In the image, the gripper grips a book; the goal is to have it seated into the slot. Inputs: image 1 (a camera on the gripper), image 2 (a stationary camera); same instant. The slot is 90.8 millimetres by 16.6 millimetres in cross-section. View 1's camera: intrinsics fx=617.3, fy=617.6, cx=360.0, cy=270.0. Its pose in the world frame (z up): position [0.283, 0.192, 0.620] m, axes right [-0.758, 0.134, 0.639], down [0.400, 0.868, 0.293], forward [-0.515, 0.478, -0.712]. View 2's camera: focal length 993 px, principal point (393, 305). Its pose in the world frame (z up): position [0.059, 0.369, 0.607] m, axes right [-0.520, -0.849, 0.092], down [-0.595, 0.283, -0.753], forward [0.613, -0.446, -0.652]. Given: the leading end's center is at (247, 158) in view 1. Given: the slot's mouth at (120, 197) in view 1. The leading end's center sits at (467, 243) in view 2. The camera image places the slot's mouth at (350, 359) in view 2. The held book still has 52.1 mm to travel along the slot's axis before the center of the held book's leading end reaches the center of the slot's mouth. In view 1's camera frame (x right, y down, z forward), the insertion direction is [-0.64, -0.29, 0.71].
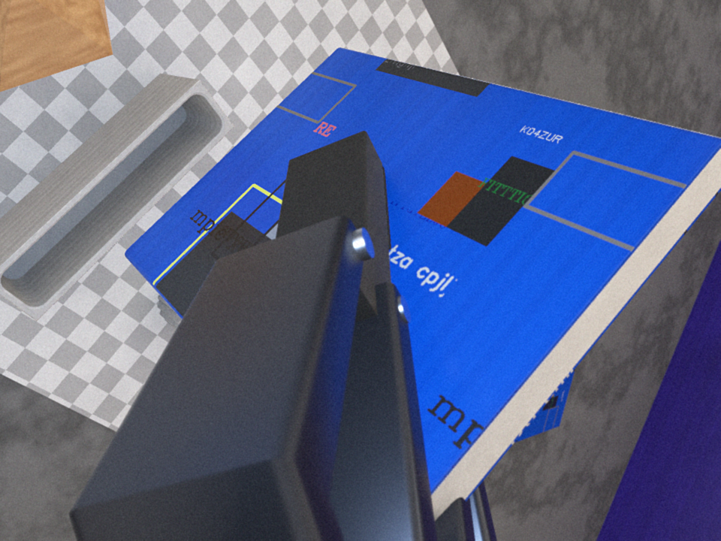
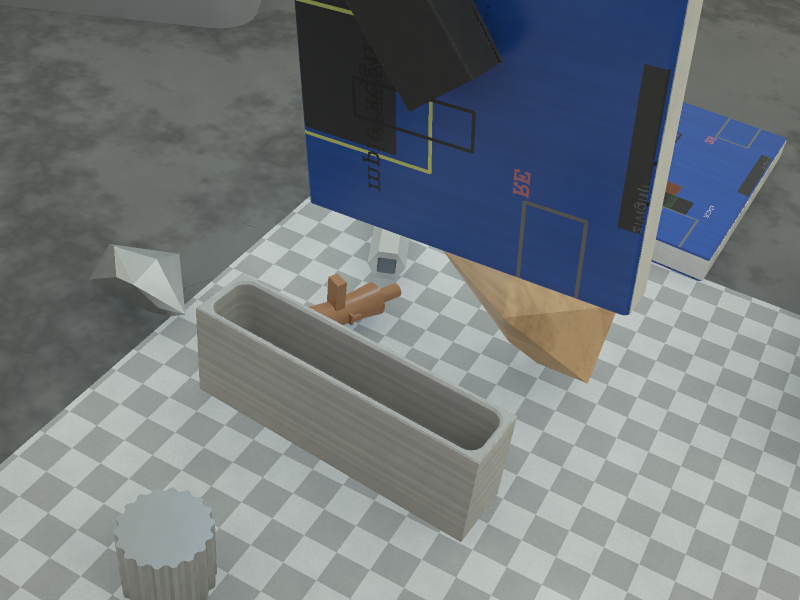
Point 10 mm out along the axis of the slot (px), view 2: (352, 333)
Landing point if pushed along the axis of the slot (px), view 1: (170, 133)
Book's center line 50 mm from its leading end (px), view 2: (476, 49)
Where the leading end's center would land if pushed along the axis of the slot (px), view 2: (440, 394)
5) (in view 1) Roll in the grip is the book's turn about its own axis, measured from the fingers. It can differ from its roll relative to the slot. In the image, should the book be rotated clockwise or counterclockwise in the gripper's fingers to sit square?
clockwise
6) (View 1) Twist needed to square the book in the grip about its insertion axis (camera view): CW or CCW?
CW
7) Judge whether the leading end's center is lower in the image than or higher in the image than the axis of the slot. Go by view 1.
Higher
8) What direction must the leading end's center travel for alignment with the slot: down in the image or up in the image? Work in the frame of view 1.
Down
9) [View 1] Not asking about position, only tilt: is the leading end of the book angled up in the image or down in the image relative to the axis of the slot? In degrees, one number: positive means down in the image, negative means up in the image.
-5.9
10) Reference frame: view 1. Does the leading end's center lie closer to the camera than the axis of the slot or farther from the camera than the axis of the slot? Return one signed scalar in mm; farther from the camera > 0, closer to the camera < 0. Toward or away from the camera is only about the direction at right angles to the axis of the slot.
7
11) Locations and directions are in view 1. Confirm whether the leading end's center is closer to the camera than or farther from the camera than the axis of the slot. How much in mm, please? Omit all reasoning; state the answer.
Farther, 7 mm
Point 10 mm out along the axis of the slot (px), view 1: (131, 203)
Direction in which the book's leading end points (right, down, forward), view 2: [0.01, 0.76, 0.65]
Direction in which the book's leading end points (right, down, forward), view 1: [-0.60, -0.39, 0.70]
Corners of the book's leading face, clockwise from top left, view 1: (121, 254), (340, 44), (357, 75), (149, 278)
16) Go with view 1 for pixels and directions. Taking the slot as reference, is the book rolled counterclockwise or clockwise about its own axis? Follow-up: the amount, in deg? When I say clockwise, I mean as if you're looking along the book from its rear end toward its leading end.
Counterclockwise, 1.4 degrees
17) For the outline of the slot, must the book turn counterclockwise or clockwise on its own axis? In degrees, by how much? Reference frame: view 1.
Clockwise, 1.4 degrees
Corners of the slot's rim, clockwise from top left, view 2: (206, 306), (243, 278), (506, 416), (475, 453)
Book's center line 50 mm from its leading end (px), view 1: (351, 216)
